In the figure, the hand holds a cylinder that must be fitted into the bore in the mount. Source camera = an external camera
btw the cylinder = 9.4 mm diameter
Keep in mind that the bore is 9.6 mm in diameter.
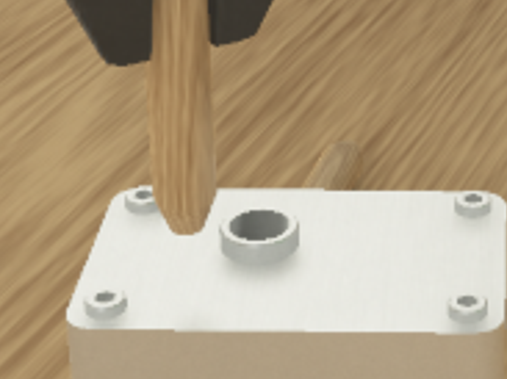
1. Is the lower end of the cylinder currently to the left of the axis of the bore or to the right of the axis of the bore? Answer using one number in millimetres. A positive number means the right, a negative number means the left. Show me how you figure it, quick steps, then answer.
Tip at [187, 227], bore at [259, 224]
Gap along the axis ≈ 6.1 mm
Pushed straight in, it lands at [189, 262]
Its miss has a component of 71.9 px to the left
Scale that way ≈ 6.63 px/mm
Offset = 71.9 / 6.63 = 10.8 mm
=> -10.8
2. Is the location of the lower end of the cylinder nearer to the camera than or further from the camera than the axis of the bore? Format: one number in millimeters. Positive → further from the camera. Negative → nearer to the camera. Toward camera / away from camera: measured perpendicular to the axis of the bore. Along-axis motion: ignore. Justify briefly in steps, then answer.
Tip at [187, 227], bore at [259, 224]
Gap along the axis ≈ 6.1 mm
Pushed straight in, it lands at [189, 262]
Its miss has a component of 32.3 px nearer to the camera
Scale that way ≈ 3.36 px/mm
Offset = 32.3 / 3.36 = 9.6 mm
=> -9.6
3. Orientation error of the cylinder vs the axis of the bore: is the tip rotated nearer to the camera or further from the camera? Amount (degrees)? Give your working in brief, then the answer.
If it were straight, the cylinder would be seen about 60° from end-on
It's seen about 60° from end-on
Its back end leans 60 - 60 = 0°
=> 0°
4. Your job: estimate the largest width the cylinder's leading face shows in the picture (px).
34 px
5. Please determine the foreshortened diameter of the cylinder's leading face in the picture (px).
17 px
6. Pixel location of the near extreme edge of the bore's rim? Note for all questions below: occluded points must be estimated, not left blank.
[260, 240]
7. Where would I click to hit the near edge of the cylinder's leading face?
[187, 235]
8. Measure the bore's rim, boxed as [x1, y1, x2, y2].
[228, 209, 290, 240]
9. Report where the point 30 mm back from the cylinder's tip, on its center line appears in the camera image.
[176, 44]
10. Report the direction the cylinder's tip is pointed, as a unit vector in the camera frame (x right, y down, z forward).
[-0.02, 0.93, 0.36]
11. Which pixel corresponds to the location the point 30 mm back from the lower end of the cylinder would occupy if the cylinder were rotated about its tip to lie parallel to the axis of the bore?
[176, 44]
